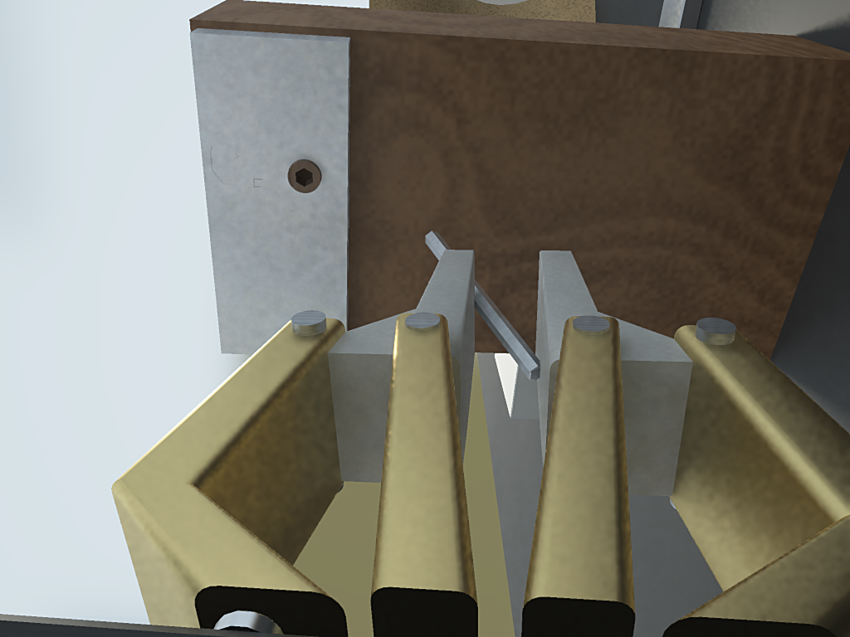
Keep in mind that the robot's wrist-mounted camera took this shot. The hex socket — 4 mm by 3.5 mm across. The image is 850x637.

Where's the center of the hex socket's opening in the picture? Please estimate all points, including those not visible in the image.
(304, 177)

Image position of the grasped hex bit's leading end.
(431, 237)

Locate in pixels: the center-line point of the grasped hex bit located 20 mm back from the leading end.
(475, 294)

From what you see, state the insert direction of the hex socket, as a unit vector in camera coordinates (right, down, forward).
[-0.04, -0.50, 0.86]

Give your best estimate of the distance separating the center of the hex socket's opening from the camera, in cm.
15.0 cm

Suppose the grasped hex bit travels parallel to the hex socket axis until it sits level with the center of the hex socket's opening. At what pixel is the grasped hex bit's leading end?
(428, 215)

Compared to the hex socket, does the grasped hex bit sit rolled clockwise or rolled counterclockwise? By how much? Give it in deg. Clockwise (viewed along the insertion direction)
6 degrees counterclockwise

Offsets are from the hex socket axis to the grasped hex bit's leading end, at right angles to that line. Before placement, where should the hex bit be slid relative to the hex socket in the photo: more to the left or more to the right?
It should be slid more to the left.

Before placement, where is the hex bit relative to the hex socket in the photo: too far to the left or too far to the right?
It's too far to the right.

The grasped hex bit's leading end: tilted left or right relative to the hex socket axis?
left

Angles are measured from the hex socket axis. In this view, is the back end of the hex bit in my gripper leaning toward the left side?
No

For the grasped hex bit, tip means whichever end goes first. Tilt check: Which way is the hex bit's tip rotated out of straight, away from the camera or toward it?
The tip is rotated 7° toward the camera.

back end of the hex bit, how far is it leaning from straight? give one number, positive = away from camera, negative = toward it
+7°

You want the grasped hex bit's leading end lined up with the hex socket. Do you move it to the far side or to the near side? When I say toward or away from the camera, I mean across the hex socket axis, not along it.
near side
